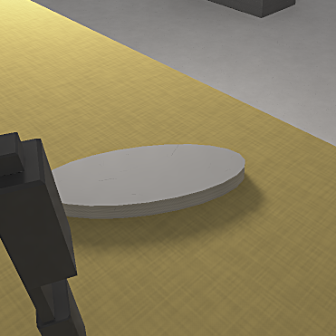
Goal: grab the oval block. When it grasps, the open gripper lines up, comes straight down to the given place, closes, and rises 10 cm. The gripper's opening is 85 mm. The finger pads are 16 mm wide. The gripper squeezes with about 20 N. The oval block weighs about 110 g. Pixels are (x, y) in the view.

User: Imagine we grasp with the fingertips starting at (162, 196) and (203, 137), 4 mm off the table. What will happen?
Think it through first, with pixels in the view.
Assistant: Way in: a finger hits the oval block at (151, 185).
Answer: A finger hits the oval block on the way in.
